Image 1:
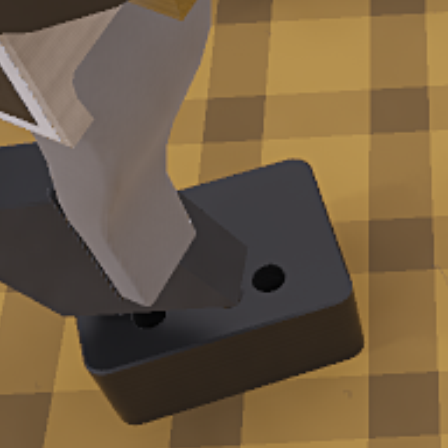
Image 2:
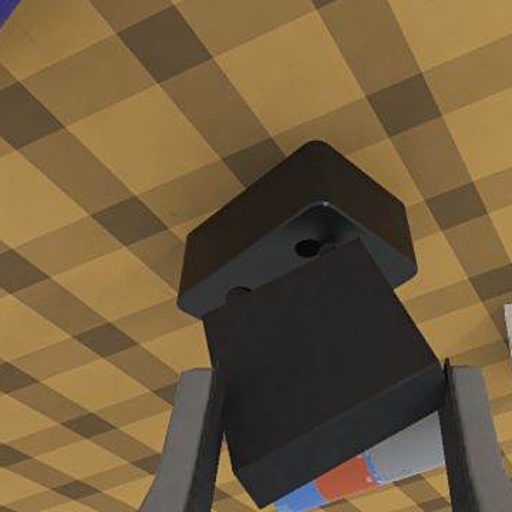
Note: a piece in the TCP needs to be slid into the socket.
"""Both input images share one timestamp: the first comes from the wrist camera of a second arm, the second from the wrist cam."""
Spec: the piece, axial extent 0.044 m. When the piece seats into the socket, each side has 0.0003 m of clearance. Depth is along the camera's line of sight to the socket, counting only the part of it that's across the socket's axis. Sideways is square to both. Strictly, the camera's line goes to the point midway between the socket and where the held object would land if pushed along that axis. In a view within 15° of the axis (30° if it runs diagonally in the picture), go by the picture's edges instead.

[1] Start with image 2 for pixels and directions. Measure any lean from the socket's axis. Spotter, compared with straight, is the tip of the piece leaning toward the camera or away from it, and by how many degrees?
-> Away from the camera, 15.6°
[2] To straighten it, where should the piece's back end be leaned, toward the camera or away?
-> It should be leaned away from the camera.
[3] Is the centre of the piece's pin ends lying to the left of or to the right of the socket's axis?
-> right
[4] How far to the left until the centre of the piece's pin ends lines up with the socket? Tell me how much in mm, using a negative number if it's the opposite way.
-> 2
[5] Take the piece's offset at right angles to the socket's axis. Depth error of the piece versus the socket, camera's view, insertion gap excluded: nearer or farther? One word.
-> nearer
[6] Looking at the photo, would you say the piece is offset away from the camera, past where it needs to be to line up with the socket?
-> No
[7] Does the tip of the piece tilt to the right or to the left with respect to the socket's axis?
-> left
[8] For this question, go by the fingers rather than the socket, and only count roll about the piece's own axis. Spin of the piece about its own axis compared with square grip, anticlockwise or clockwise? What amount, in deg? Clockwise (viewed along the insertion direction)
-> anticlockwise, 19.8°
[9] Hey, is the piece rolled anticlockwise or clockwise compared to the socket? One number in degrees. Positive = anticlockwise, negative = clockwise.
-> -26.1
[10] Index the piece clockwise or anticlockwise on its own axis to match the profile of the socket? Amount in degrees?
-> anticlockwise, 26.1°
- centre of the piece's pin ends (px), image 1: (178, 299)
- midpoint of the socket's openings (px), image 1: (209, 295)
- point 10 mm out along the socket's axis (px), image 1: (195, 263)
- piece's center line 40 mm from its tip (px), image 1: (12, 189)
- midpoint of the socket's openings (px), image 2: (273, 272)
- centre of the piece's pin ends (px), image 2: (282, 273)
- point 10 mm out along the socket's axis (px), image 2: (273, 310)
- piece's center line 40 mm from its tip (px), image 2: (342, 418)
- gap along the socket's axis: 4 mm
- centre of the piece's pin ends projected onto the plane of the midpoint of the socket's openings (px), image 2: (282, 258)
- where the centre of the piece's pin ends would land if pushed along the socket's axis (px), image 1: (184, 312)
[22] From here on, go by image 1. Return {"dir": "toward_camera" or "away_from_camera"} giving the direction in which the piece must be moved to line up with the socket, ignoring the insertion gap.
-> {"dir": "away_from_camera"}
